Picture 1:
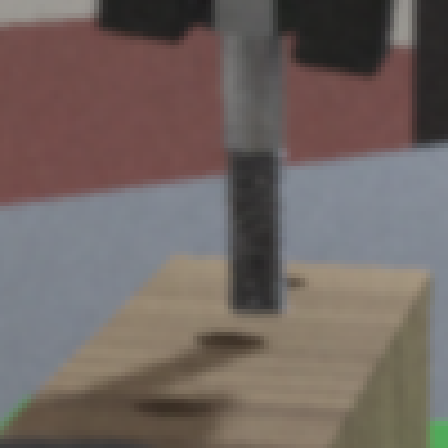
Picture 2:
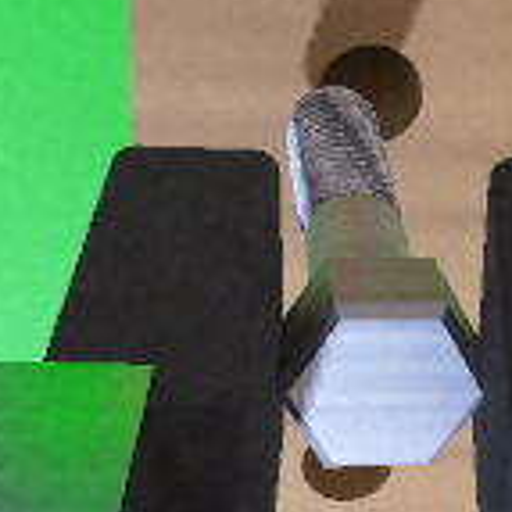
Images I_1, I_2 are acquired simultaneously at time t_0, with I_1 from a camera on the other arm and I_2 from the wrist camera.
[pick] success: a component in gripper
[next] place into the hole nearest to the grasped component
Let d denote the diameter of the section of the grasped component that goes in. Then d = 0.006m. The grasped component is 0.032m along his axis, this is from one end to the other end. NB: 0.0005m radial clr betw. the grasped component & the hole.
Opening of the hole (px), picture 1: (228, 339)
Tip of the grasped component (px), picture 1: (257, 310)
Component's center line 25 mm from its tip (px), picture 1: (252, 47)
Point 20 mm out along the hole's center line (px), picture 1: (225, 130)
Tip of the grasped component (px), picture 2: (331, 128)
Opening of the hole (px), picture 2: (370, 95)
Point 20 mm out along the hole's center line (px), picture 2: (405, 240)
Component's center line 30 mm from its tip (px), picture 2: (381, 373)
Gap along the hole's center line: 2.8 mm
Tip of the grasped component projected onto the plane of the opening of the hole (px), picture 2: (328, 110)
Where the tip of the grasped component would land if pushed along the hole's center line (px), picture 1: (258, 338)
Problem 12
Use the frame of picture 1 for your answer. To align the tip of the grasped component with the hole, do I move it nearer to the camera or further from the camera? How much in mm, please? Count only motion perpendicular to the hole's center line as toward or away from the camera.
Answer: Nearer, 0.7 mm
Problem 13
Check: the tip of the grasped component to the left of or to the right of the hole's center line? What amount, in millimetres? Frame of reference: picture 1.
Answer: Right, 2.8 mm
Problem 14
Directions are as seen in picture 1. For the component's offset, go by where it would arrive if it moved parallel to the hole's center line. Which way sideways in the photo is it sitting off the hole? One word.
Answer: right
